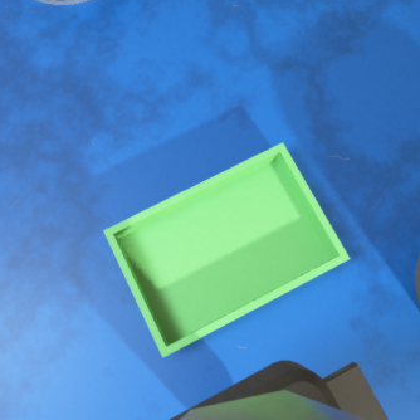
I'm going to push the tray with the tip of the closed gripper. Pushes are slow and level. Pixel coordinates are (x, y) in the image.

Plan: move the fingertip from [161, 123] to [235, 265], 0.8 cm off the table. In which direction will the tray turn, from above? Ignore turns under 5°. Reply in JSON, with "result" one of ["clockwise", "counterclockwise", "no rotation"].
{"result": "no rotation"}
